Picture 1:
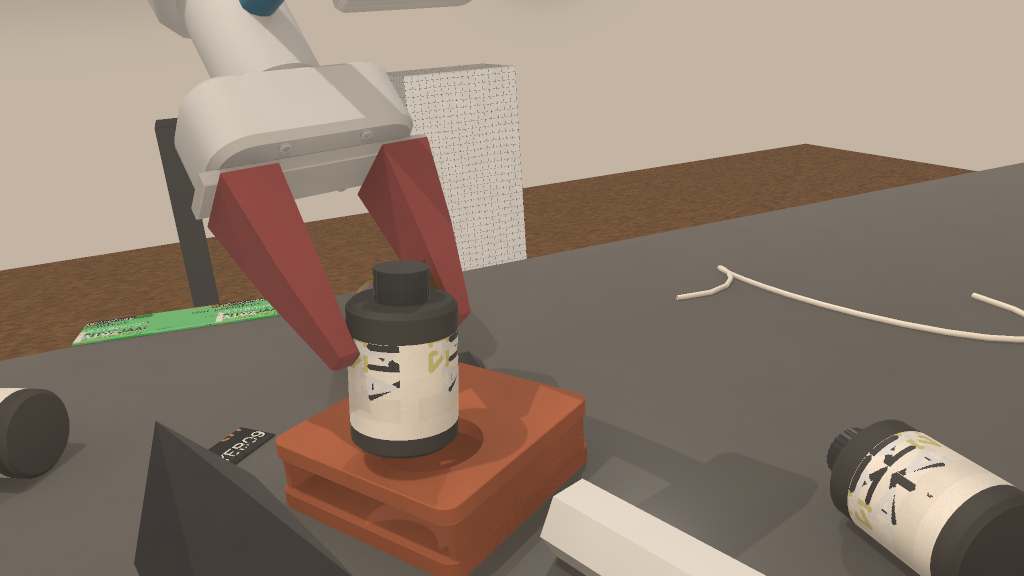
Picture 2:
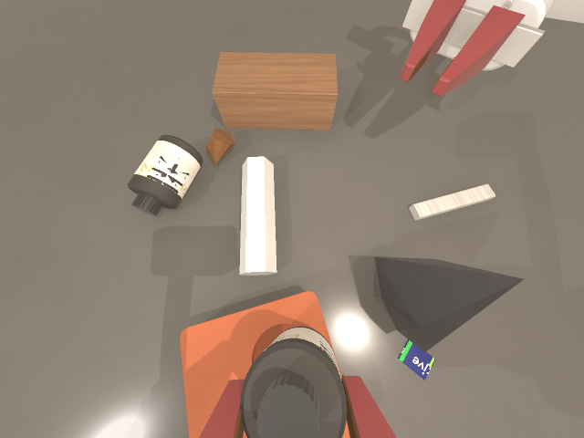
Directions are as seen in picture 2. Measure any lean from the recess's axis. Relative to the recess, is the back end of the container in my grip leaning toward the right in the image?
No

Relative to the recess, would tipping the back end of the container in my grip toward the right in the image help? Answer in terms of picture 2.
Yes

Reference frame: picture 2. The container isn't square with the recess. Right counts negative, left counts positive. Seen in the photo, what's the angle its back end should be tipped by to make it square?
-6.2°

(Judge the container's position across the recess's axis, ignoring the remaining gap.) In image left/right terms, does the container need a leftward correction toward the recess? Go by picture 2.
Yes

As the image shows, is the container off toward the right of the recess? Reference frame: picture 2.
Yes

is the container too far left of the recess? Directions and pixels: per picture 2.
no
